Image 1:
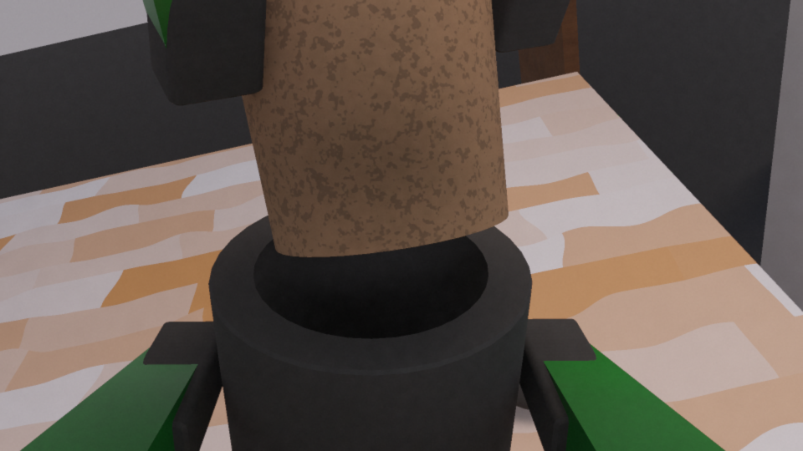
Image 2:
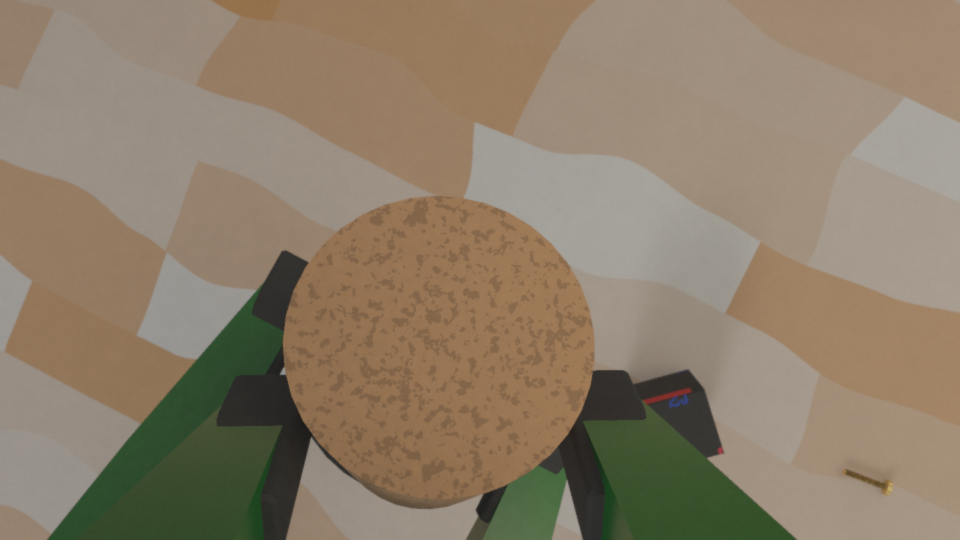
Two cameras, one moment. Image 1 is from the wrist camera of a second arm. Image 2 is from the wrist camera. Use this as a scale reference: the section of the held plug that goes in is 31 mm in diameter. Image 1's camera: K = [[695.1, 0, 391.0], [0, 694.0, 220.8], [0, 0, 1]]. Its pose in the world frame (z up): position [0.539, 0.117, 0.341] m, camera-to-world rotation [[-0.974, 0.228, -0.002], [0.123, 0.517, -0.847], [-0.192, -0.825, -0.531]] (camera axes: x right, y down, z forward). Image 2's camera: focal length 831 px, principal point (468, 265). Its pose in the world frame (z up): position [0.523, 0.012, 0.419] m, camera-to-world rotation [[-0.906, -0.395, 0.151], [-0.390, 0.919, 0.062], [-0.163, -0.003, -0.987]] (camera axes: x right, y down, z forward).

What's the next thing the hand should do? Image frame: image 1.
Tilt the held plug's rear end 9° right and 21° closer to the camera, pivoting on its leading end. Move the held plug 3 mm left and 4 mm farther from the camera. Then guide it straight in.
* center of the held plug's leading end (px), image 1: (391, 229)
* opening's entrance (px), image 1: (371, 264)
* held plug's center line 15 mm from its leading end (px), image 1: (373, 109)
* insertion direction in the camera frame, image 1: [-0.01, 0.87, 0.49]
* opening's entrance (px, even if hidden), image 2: (425, 369)
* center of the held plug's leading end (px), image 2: (426, 410)
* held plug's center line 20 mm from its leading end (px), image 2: (432, 383)
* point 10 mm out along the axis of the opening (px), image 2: (425, 380)
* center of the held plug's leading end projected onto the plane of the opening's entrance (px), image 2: (426, 399)
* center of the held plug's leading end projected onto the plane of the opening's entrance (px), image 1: (391, 282)

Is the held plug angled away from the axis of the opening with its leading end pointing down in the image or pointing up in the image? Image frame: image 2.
down

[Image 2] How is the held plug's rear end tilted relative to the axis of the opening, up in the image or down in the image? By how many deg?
23° up
